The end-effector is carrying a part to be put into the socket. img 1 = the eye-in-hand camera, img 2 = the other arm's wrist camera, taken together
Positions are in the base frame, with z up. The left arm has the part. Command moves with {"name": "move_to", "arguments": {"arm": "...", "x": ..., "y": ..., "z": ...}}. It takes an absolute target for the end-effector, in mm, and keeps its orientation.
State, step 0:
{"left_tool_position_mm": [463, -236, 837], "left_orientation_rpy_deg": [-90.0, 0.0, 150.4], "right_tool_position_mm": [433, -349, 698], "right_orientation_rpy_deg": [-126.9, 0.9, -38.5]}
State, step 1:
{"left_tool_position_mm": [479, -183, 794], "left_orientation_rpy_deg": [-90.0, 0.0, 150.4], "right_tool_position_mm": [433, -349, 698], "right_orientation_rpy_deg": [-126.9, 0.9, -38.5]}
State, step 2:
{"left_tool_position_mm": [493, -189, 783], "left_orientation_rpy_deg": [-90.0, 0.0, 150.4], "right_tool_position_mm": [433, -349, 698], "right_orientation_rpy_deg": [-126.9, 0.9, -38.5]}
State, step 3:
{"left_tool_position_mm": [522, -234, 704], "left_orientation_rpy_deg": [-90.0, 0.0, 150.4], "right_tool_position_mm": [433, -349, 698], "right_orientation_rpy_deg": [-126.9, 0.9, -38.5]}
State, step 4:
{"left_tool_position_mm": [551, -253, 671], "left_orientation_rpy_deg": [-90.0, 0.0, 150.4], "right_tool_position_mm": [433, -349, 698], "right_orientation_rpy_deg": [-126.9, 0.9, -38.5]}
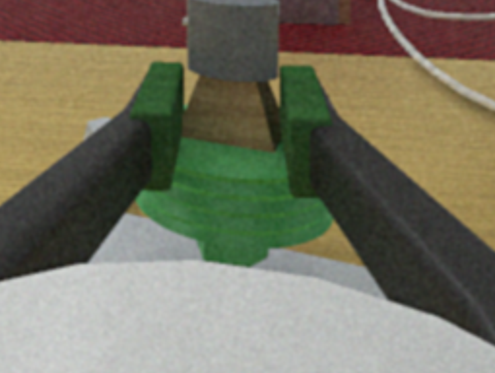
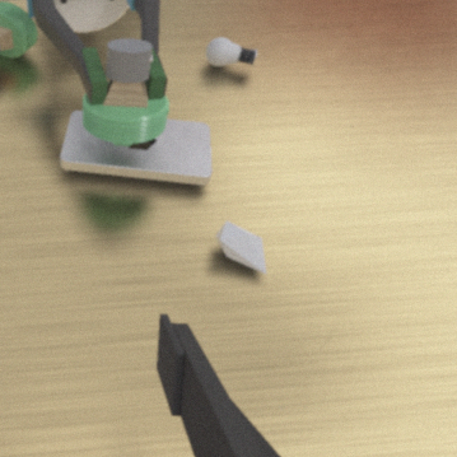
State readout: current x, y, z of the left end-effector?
[551, -253, 671]
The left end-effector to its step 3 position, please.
{"name": "move_to", "arguments": {"arm": "left", "x": 522, "y": -234, "z": 704}}
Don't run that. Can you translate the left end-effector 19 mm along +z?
{"name": "move_to", "arguments": {"arm": "left", "x": 551, "y": -253, "z": 690}}
